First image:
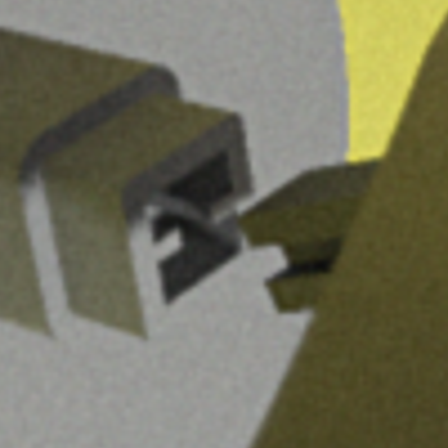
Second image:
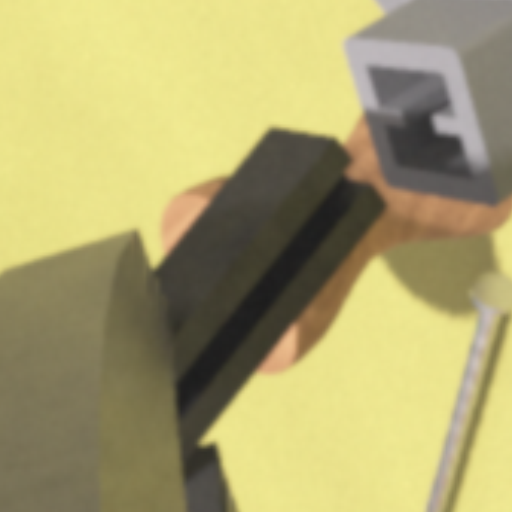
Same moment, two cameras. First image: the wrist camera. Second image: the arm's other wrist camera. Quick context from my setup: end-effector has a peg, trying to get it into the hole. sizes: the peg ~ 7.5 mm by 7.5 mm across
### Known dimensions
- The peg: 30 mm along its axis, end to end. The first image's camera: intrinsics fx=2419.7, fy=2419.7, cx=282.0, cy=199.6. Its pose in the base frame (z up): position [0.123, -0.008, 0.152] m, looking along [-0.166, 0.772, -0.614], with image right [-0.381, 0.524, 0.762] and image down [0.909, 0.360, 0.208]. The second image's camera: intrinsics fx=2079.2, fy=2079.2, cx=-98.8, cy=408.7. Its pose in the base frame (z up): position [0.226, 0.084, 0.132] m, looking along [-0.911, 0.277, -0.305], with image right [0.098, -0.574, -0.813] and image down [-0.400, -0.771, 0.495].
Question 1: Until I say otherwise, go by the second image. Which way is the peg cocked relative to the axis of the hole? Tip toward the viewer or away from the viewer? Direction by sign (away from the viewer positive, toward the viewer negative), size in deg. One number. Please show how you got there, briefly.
If it were straight, the peg would be seen about 59° from end-on
It's seen about 69° from end-on
Its tail end leans 69 - 59 = 10° away from the viewer, so its tip points toward the viewer
Answer: -10

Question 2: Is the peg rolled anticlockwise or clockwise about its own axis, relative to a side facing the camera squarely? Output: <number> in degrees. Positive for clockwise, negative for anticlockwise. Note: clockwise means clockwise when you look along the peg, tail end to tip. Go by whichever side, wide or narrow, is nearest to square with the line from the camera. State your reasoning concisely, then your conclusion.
Across its tip, its midline runs from (303, 129) to (356, 197)
Square to the camera, that would run from (289, 132) to (371, 195)
So it's rolled about 35° clockwise
Answer: +35

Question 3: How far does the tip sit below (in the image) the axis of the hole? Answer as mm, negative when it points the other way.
-0.7

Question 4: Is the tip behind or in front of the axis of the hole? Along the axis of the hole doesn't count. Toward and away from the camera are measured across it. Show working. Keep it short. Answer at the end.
The second image: tip at (330, 163), hole at (419, 121)
The first image: tip at (289, 242), hole at (195, 227)
Let g be the gap along the axis, d the offset away from the second image's camera, and s the offset downward in the second image
s ≈ -0.7 mm
In the second image it looks 6.8 mm out along the axis: 0.83 g + 0.55 d = 6.8
In the first image it looks -0.8 mm across the axis (down is positive): -0.89 d - 0.45 s = -0.8
Solving: g = 7.4 mm, d = 1.3 mm
Answer: behind

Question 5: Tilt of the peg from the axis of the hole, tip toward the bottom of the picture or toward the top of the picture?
up

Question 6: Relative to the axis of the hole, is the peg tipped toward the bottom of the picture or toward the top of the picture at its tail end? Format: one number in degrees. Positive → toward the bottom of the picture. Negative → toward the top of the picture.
+19
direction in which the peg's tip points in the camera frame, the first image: [-0.66, 0.11, 0.74]
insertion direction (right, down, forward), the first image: [-0.76, -0.21, 0.61]
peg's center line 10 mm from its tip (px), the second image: (247, 266)
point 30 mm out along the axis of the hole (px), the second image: (98, 318)
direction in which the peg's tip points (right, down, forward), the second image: [0.63, -0.76, 0.15]
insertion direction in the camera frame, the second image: [0.81, -0.50, 0.31]
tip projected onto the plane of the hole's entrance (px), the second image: (405, 117)
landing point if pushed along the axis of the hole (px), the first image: (209, 219)
